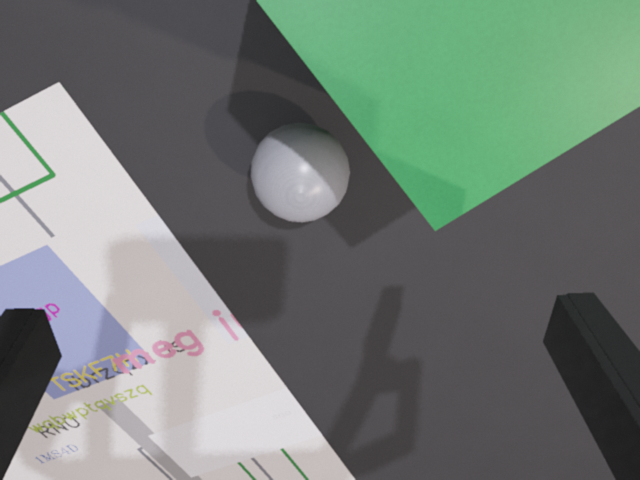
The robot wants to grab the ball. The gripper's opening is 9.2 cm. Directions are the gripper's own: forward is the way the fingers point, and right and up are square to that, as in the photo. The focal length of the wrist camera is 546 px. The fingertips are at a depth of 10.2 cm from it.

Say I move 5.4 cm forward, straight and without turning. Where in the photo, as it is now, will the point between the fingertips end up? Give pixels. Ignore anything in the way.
(301, 186)

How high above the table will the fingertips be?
3.4 cm

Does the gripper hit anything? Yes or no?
No
